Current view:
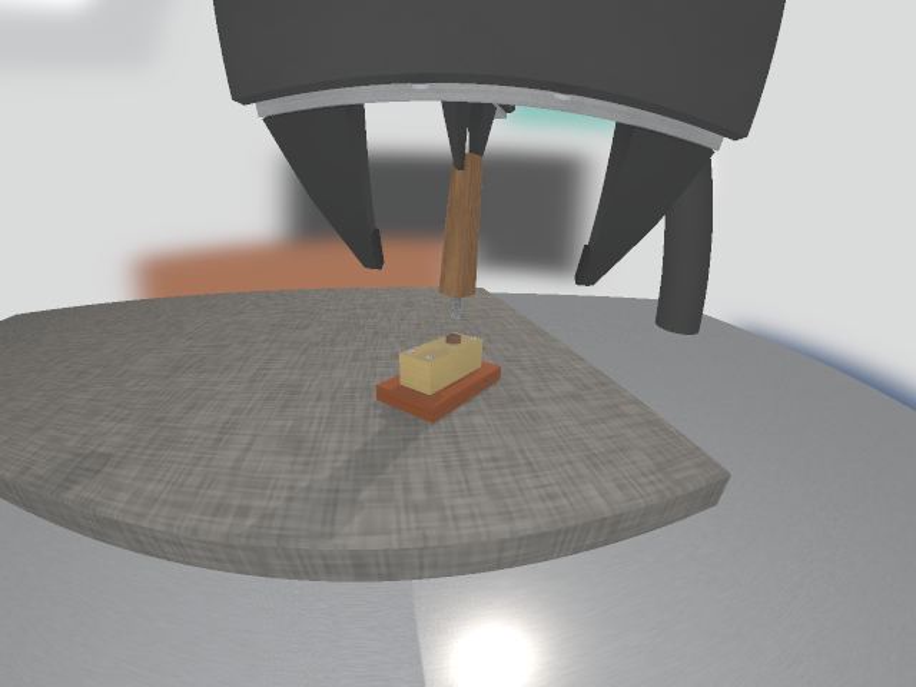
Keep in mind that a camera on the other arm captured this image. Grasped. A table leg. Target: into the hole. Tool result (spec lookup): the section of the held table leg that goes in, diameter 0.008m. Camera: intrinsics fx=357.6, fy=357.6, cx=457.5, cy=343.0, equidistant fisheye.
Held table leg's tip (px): (455, 315)
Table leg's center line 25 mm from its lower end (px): (457, 284)
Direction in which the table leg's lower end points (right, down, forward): [-0.08, 0.94, 0.34]
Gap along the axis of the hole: 17.0 mm
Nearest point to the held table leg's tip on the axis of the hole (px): (454, 315)
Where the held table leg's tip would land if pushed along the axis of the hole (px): (454, 336)
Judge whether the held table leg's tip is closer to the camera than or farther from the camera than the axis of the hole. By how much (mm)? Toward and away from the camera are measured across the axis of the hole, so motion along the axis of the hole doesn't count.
Can't tell exactly from this view: somewhere between 16.0 mm closer and 0.0 mm. I'd look again from closer, or from another side.
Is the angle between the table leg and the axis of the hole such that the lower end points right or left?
Left
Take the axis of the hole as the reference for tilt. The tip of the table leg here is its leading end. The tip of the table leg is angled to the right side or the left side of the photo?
It is angled to the left side.
